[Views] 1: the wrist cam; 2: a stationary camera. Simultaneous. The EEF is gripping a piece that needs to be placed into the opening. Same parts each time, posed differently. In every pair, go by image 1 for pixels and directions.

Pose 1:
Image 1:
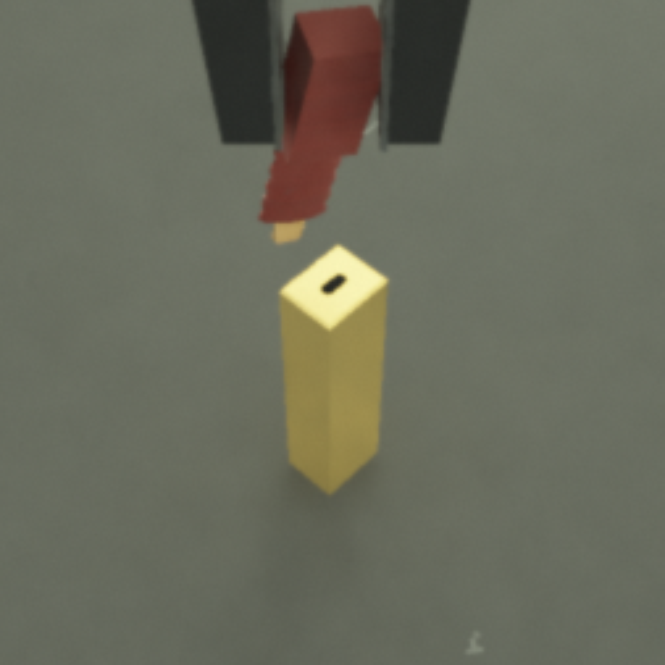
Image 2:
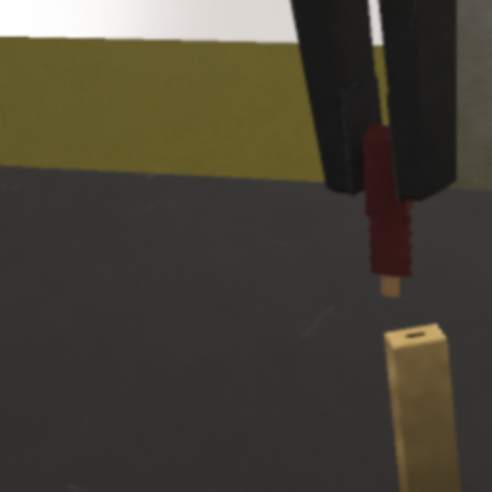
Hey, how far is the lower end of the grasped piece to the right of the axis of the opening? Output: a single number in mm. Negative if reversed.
-5.6

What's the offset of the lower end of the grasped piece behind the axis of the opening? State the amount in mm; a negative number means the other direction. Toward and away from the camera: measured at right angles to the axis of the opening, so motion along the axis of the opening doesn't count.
1.4

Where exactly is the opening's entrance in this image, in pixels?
(333, 284)

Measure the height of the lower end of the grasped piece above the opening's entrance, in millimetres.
7.3 mm

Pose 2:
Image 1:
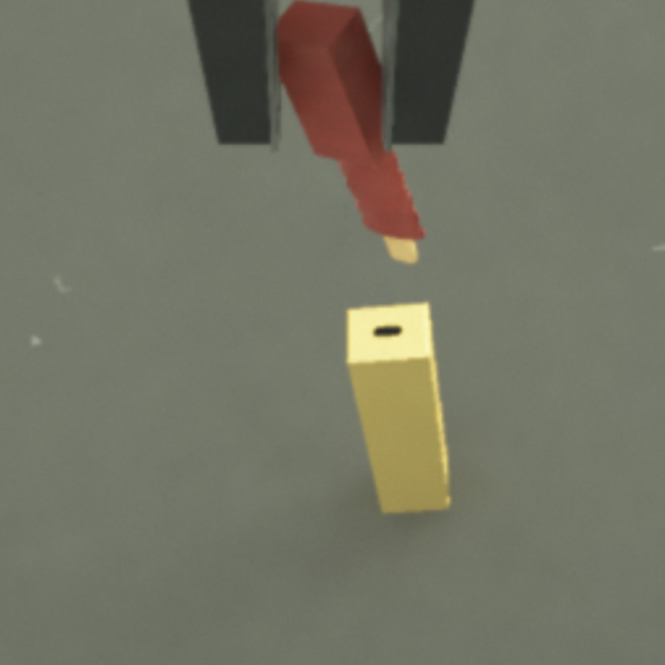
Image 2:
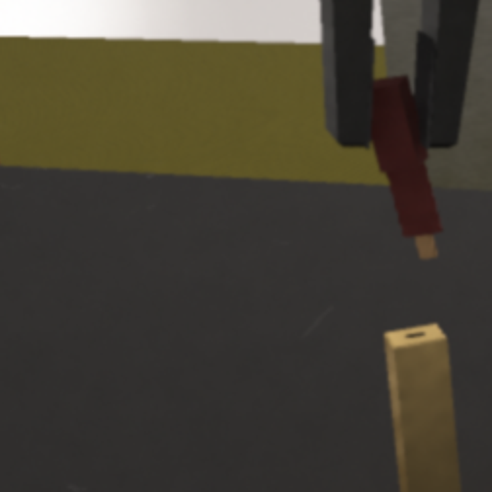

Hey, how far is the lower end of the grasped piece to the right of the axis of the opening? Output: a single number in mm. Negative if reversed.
3.6

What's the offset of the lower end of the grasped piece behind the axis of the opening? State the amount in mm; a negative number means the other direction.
-1.9

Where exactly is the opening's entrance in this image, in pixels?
(387, 331)

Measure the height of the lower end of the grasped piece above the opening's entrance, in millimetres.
16.0 mm
